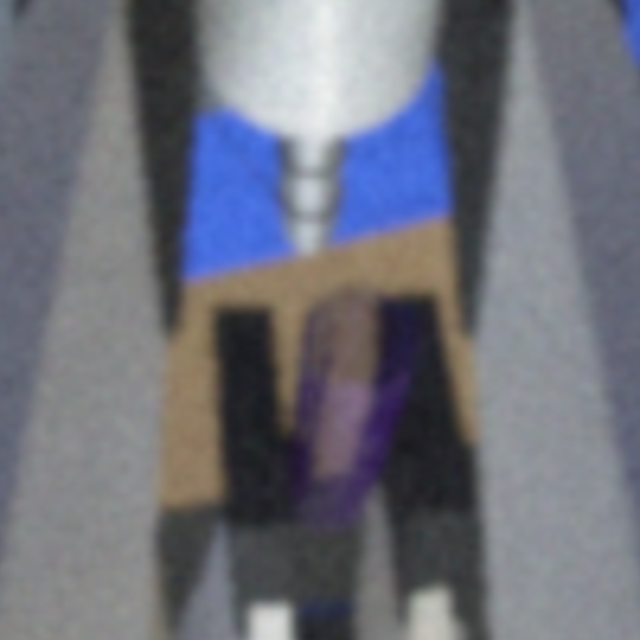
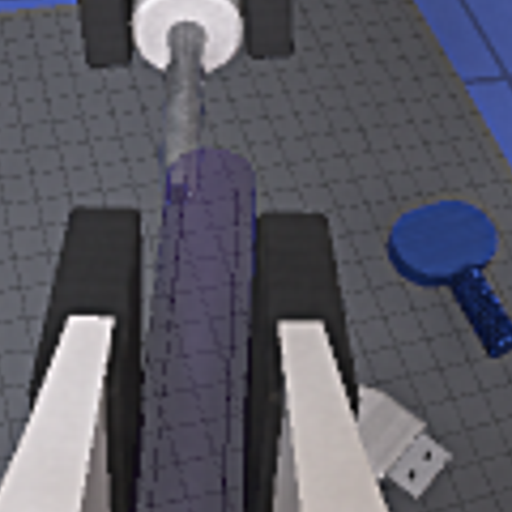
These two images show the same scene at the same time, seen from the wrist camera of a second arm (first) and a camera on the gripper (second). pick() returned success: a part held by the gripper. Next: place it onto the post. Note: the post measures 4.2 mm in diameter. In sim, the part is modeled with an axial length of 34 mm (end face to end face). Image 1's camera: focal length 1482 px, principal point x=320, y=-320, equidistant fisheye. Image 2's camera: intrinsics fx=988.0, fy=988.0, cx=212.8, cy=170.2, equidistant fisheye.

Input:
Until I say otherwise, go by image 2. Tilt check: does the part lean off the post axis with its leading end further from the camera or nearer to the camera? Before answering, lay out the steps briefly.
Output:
If it were straight, the part would be seen about 47° from end-on
It's seen about 44° from end-on
Its rear end leans 47 - 44 = 3° nearer to the camera, so its leading end points further from the camera
Answer: further

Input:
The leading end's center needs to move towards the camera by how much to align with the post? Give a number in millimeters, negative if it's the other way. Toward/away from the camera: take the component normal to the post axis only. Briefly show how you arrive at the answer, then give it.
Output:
Image 2: leading end at x=212, y=178, post at x=178, y=195
Image 1: leading end at x=361, y=333, post at x=308, y=229
Let g be the gap along the axis, d the offset away from image 2's camera, and s the offset to the right in image 2
s ≈ 2.8 mm
In image 2 it looks -1.5 mm out along the axis: 0.74 g + 0.67 d - 0.01 s = -1.5
In image 1 it looks 6.7 mm out along the axis: 0.42 g - 0.9 d - 0.11 s = 6.7
Solving: g = 3.6 mm, d = -6.1 mm
Answer: -6.1
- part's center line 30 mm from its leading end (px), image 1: x=330, y=476
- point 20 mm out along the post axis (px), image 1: x=304, y=340
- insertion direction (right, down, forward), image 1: [0.02, -0.72, -0.69]
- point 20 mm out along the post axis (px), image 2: x=169, y=389
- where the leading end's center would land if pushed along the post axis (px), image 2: x=212, y=147
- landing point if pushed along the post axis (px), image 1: x=363, y=313

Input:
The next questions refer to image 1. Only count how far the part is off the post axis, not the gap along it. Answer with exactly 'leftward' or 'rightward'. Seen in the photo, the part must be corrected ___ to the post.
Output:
leftward

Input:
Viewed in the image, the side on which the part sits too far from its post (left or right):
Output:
Right
